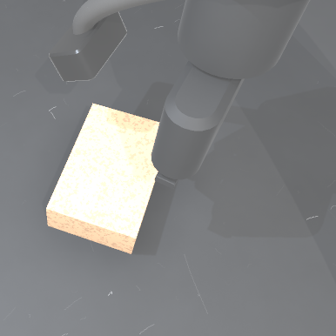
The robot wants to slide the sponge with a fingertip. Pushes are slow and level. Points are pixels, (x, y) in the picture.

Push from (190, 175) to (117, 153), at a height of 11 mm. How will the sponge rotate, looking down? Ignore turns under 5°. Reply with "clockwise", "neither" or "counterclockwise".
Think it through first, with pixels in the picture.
In the picture, it goes mostly left.
The center of mass is at (111, 175).
The push's line passes above the center of mass.
Pushing left, above the center of mass, turns it counterclockwise.
Answer: counterclockwise
